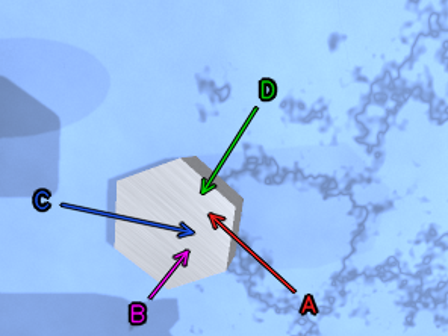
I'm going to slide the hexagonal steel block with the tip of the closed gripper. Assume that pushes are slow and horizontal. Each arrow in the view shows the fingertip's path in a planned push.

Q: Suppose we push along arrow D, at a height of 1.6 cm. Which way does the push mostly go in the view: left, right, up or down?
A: down

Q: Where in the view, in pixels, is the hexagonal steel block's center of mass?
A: (182, 222)

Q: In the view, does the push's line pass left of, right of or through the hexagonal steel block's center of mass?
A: Through it

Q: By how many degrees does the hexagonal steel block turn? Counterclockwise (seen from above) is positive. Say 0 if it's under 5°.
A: 0
